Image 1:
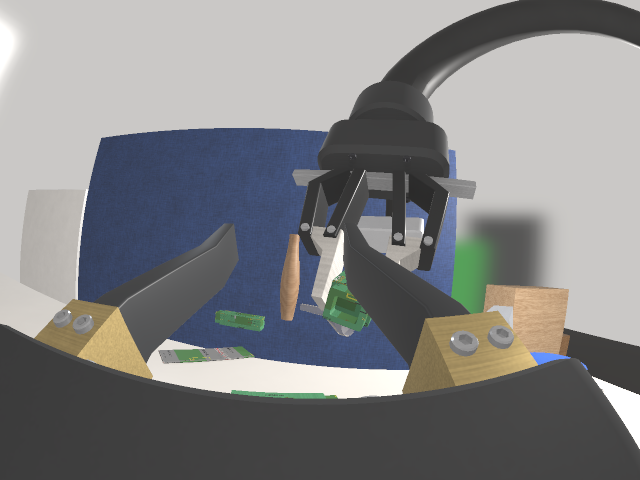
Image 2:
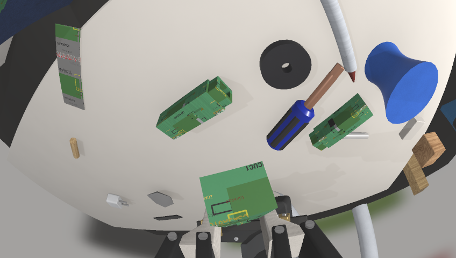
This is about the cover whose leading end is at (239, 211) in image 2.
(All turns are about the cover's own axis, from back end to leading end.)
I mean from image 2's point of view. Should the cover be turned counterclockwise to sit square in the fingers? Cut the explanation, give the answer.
No

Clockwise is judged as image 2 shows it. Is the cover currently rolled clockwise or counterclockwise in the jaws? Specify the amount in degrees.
10° counterclockwise
